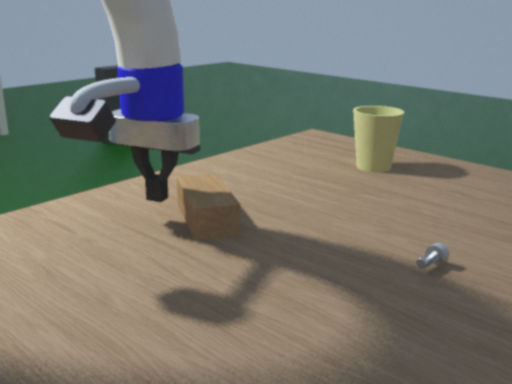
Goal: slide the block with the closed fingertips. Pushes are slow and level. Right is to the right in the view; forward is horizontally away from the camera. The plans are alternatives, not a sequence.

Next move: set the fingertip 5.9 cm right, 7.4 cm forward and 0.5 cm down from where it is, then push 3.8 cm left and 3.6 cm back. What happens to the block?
It slides, and turns counterclockwise by about 30° (seen from above).

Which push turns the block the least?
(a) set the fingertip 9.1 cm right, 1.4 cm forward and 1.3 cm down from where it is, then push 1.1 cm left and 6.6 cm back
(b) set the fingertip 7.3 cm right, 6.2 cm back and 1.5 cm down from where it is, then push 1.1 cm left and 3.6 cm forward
(b)

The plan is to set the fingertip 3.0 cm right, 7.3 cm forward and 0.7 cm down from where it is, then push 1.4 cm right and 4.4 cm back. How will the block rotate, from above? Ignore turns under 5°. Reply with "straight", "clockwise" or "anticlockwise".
straight

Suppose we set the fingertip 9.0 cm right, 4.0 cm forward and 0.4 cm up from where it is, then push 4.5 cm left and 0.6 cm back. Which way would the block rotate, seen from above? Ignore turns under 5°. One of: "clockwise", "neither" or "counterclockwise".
counterclockwise

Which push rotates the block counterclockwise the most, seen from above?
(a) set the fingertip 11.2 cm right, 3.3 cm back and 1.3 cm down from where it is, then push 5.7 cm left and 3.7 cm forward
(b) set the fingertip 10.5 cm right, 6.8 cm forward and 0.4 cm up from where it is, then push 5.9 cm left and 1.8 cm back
(b)

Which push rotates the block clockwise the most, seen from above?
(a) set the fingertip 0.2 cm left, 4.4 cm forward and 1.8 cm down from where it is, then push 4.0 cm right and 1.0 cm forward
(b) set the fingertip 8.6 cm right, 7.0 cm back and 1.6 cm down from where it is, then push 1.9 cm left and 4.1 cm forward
(a)

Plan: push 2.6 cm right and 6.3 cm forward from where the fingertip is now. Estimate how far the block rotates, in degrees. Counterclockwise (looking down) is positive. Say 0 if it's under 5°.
-19

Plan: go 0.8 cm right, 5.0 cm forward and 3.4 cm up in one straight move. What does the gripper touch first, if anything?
Nothing
